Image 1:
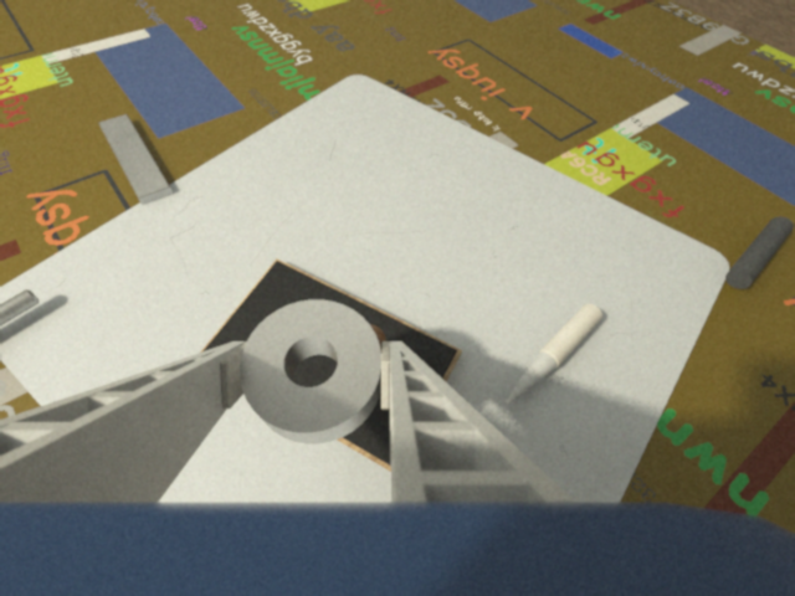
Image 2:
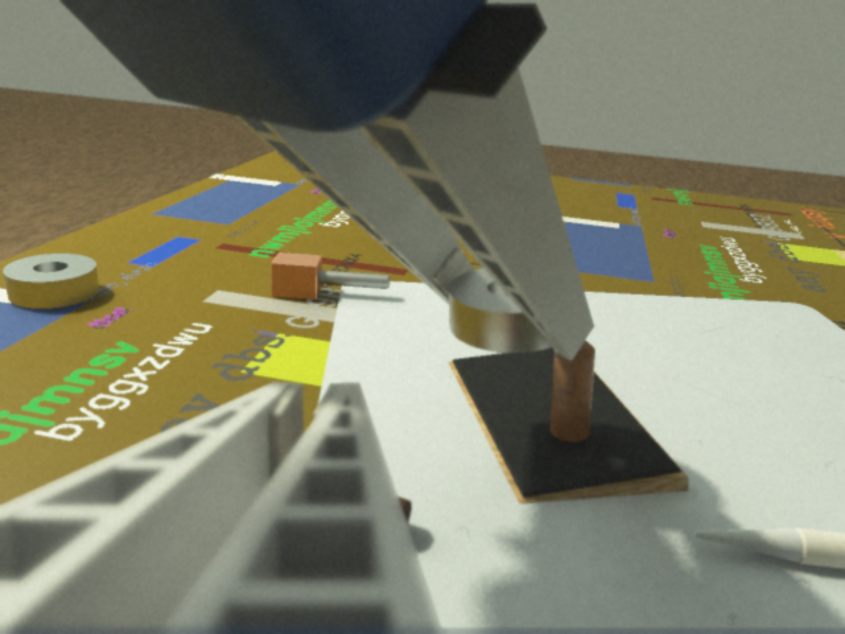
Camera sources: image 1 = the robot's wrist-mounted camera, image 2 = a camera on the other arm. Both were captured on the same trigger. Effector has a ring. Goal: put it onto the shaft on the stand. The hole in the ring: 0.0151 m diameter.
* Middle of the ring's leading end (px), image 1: (317, 377)
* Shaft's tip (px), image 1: (366, 339)
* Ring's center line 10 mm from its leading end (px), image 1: (312, 365)
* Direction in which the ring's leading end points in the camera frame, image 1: [0.01, 0.49, 0.87]
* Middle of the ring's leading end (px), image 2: (510, 325)
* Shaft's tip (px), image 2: (575, 343)
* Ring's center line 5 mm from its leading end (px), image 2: (510, 311)
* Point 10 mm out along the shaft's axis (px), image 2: (577, 315)
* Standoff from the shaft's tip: 7 mm
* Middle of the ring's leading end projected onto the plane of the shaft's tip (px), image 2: (509, 345)
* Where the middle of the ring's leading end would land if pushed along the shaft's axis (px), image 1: (320, 385)
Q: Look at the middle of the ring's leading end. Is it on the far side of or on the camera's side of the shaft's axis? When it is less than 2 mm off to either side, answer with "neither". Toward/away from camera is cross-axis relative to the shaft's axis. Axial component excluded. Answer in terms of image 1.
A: Camera's side
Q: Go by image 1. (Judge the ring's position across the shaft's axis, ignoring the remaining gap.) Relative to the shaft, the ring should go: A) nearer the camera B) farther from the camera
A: B
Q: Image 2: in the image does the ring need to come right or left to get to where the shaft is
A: right
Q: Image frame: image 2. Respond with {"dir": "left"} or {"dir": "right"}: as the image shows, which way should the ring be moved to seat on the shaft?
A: {"dir": "right"}
